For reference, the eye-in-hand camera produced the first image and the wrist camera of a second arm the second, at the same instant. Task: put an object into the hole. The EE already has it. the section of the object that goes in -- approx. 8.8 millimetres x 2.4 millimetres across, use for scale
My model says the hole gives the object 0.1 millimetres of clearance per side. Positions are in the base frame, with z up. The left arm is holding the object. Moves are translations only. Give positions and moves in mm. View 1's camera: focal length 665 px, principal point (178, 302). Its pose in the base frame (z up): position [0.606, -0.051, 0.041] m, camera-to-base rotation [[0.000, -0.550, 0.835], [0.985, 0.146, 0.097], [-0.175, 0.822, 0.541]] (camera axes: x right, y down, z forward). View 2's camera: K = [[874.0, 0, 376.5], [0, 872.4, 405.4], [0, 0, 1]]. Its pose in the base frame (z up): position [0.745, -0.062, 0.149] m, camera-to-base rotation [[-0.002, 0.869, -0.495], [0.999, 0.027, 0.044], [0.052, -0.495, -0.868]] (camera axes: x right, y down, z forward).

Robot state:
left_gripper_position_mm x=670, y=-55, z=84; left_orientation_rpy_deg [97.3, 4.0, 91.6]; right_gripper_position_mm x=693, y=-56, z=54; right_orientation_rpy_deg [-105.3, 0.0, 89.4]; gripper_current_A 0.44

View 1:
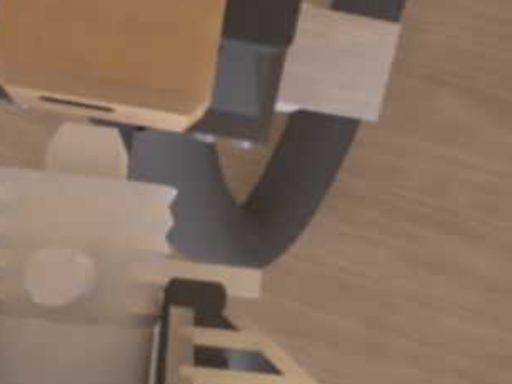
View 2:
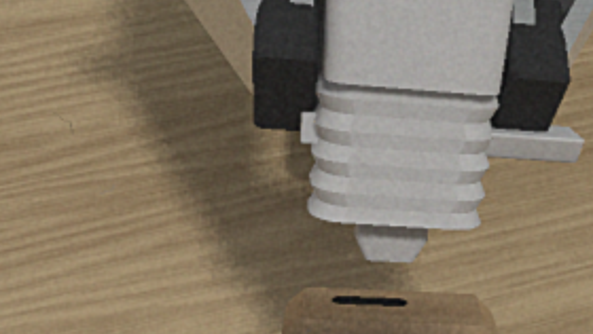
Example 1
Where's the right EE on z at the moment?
54

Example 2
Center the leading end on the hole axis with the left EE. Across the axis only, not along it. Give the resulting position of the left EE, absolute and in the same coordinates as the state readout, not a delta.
x=675, y=-57, z=87
